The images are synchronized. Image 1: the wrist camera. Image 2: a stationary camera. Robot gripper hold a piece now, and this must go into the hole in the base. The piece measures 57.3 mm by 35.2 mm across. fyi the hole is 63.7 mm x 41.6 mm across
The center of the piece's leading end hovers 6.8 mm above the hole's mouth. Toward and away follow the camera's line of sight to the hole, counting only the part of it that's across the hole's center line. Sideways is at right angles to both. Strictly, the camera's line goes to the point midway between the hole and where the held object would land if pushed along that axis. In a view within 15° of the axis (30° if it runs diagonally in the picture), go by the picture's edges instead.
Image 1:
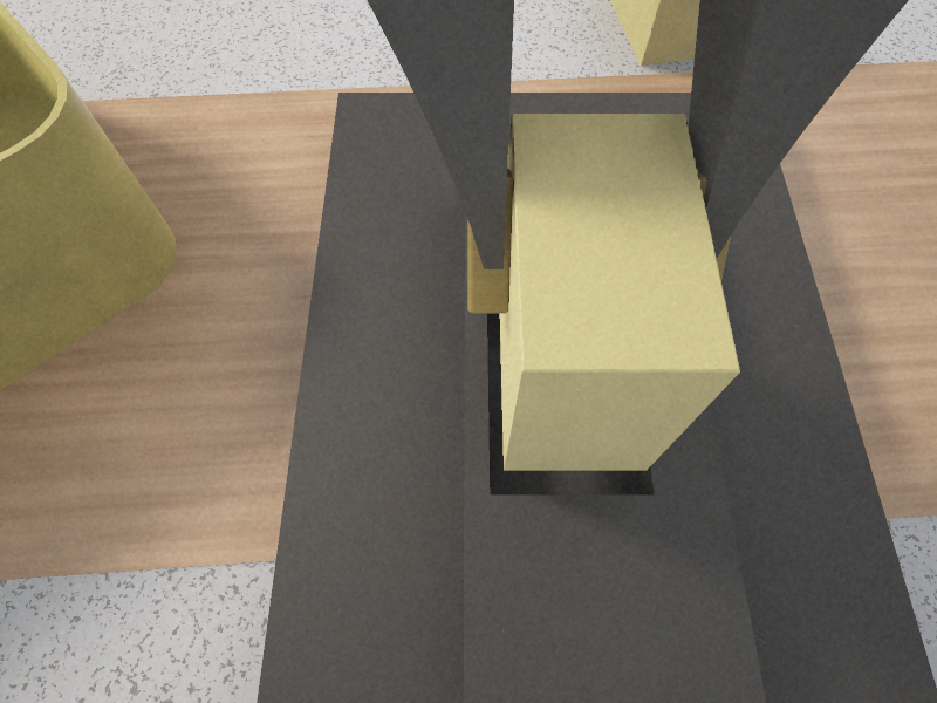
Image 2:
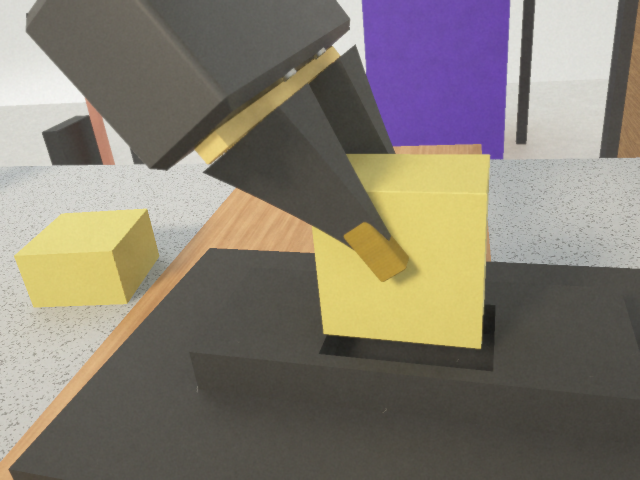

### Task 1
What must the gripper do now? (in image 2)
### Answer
It's lined up and straight, so guide it straight in.
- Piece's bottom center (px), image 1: (566, 365)
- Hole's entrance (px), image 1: (563, 379)
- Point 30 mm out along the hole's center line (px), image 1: (581, 327)
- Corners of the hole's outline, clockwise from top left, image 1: (486, 282), (625, 282), (654, 494), (489, 495)
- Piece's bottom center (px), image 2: (406, 314)
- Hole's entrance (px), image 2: (410, 328)
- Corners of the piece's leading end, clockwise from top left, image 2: (345, 285), (484, 294), (480, 349), (323, 334)
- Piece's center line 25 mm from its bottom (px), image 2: (404, 258)
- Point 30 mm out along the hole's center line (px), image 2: (407, 262)
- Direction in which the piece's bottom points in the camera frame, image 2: [0.09, 0.89, 0.46]
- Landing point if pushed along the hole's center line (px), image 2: (407, 328)
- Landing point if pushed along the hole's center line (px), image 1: (563, 375)
